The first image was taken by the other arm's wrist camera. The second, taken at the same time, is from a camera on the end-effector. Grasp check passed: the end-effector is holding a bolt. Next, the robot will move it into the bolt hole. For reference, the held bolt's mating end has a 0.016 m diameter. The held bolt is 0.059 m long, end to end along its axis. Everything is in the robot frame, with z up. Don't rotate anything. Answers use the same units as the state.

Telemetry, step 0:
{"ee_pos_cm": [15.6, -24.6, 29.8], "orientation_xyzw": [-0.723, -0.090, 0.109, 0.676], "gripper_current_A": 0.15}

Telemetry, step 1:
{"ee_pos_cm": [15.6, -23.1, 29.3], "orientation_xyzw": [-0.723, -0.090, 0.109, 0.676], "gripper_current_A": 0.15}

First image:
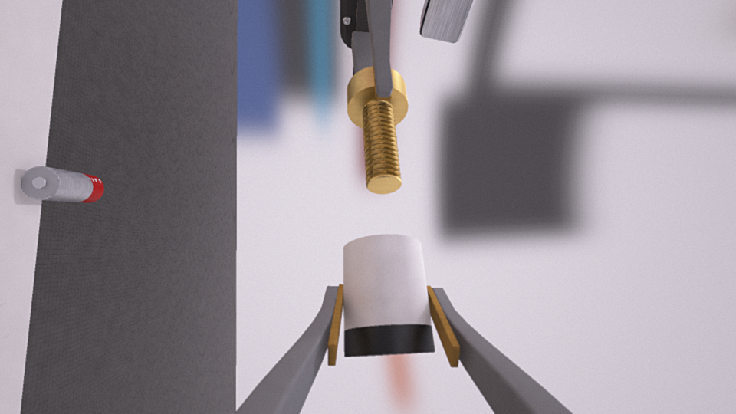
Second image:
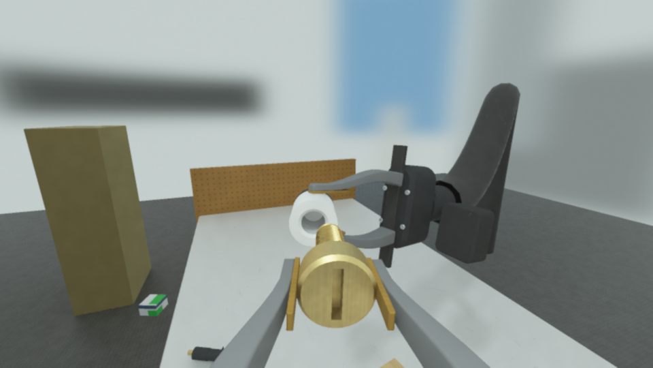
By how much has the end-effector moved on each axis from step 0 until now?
[0.0, 1.5, -0.5]

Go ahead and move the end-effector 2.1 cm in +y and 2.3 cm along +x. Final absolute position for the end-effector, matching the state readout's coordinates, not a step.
[17.9, -21.0, 29.3]
